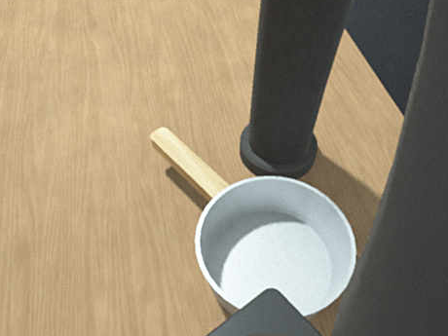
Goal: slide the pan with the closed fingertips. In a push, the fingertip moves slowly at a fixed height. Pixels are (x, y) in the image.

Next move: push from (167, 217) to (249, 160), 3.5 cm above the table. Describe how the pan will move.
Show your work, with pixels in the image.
In the image, it goes mostly right.
The center of mass is at (266, 250). Projected to the push's height, it's at (267, 241).
The push's line passes above the center of mass.
Pushing right, above the center of mass, turns it clockwise.
Answer: It slides, and turns clockwise by about 40° (seen from above).
